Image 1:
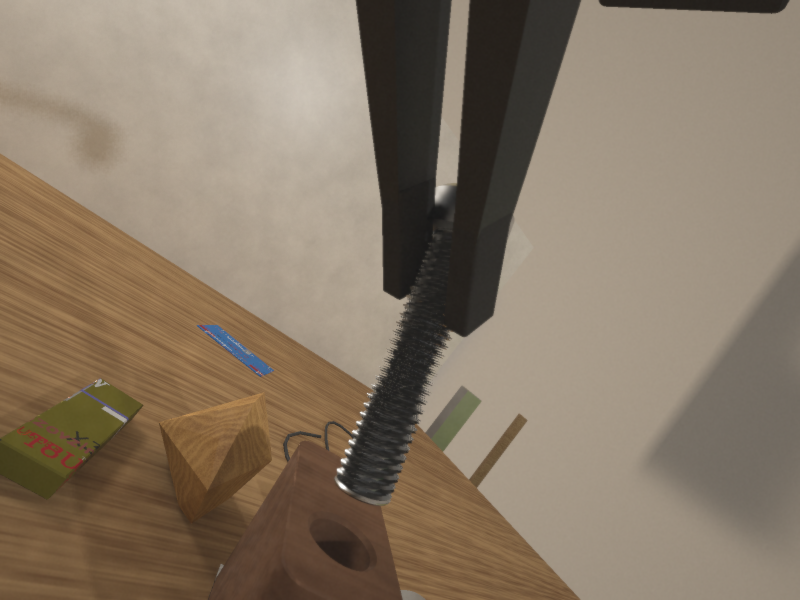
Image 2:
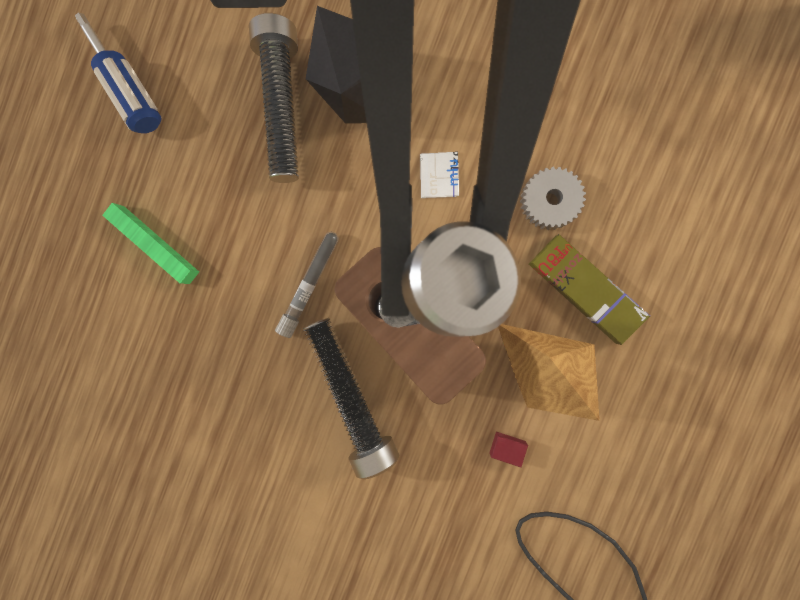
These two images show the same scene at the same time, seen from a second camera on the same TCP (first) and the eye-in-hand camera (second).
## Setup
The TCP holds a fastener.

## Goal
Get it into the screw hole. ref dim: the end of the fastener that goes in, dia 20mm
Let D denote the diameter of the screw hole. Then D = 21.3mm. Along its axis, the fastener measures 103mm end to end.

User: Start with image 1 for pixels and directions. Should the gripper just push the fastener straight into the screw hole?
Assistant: Not yet. Tilt the fastener's tail end 10.5 deg right and 3.2 deg closer to the camera, pivoting on its leading end. Shift the fastener 3 mm right and 7 mm closer to the camera. Then slide it straight in.
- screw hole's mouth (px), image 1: (342,539)
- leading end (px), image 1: (361,491)
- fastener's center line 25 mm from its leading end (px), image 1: (390,416)
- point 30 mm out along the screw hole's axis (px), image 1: (395,453)
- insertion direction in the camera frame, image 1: [-0.53, 0.85, -0.05]
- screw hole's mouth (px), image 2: (388,299)
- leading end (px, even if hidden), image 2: (397,307)
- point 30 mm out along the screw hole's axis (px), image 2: (386,294)
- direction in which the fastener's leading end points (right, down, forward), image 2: [-0.18, 0.10, 0.98]
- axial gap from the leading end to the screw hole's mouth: 12 mm
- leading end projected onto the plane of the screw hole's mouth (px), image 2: (397,309)
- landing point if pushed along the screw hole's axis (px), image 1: (340,525)

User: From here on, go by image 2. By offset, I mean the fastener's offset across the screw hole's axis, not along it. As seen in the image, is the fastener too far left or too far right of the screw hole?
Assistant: Too far right

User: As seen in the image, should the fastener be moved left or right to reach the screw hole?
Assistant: Left
